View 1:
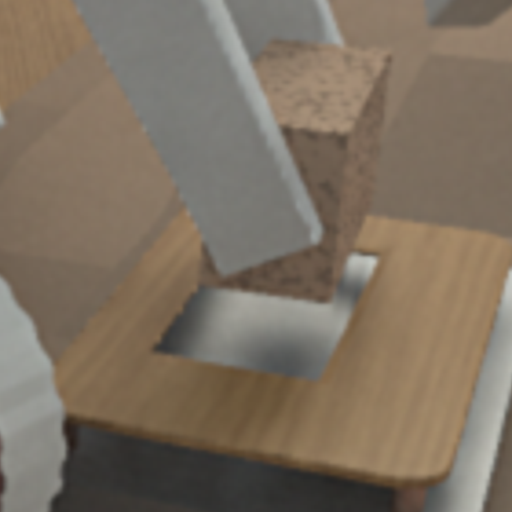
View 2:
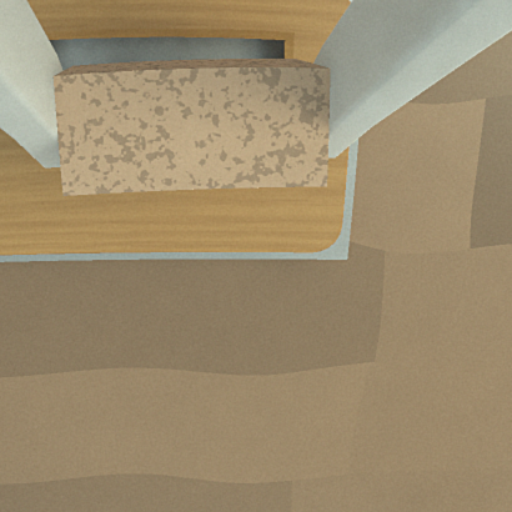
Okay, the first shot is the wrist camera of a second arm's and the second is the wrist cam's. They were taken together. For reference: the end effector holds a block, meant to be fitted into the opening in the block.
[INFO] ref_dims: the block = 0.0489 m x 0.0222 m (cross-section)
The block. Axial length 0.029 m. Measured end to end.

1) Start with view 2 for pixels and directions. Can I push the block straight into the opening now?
No. Turn the block 2° clockwise, as seen from its rear end. Shift the block 4.7 mm to the left. Then push it straight in.
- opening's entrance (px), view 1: [273, 295]
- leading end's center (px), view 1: [291, 240]
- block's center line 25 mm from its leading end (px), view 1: [304, 105]
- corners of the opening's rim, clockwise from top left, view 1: [235, 228], [381, 250], [319, 377], [150, 347]
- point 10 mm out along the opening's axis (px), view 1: [277, 244]
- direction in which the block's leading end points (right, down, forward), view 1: [0.00, 0.86, 0.51]
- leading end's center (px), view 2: [187, 109]
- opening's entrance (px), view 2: [164, 98]
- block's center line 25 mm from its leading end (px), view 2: [193, 126]
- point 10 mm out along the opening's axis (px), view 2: [165, 103]
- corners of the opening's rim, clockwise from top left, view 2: [43, 40], [285, 40], [280, 159], [48, 160]
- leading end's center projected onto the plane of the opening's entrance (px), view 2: [185, 104]
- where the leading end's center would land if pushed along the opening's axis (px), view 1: [287, 286]
